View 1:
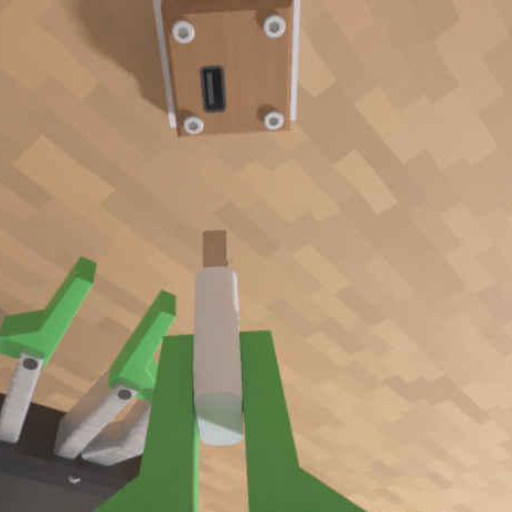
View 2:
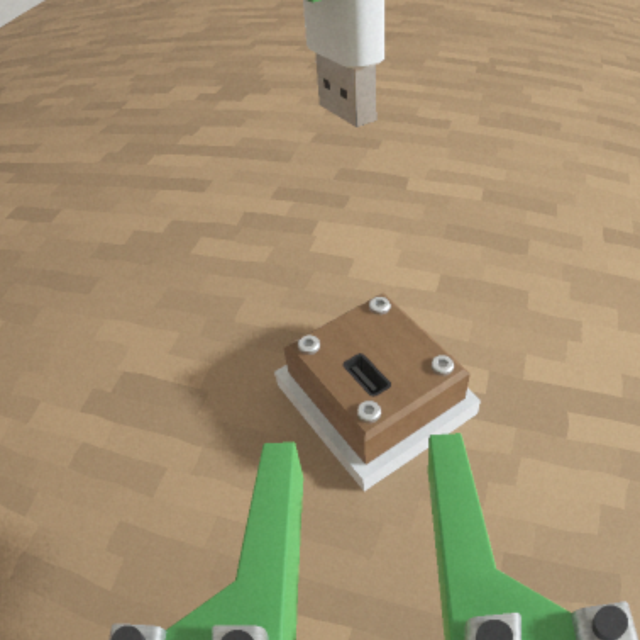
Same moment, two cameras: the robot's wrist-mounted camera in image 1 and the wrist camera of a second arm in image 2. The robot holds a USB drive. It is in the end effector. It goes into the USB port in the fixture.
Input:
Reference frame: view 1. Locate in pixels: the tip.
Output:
(216, 252)

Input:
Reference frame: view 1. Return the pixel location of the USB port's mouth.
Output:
(213, 89)

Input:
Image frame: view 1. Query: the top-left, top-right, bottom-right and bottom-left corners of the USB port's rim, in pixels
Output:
(202, 69), (220, 68), (223, 109), (206, 110)

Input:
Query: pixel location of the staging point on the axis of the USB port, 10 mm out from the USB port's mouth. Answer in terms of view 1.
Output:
(213, 106)

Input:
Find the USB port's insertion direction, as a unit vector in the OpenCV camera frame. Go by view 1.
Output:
[-0.03, -0.73, 0.69]

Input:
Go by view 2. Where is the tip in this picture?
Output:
(347, 113)

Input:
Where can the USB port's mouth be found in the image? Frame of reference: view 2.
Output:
(366, 374)

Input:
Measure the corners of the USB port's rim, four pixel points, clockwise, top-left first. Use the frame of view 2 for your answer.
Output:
(344, 364), (360, 355), (389, 385), (373, 394)

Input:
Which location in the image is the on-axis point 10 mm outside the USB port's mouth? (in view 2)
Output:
(365, 350)

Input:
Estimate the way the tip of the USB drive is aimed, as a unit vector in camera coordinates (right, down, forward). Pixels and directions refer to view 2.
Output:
[0.01, 0.57, 0.82]

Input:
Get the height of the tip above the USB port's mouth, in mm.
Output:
74.5

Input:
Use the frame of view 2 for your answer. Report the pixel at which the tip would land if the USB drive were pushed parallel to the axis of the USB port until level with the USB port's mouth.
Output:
(360, 366)

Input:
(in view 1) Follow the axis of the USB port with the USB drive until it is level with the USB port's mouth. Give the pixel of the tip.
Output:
(213, 79)

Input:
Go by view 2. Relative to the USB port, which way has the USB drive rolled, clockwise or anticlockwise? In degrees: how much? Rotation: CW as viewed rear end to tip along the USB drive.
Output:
0°

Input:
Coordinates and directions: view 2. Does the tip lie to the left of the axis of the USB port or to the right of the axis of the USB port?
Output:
left

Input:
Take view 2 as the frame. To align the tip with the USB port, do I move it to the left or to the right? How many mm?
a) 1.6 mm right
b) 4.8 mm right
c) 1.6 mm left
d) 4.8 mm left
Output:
a
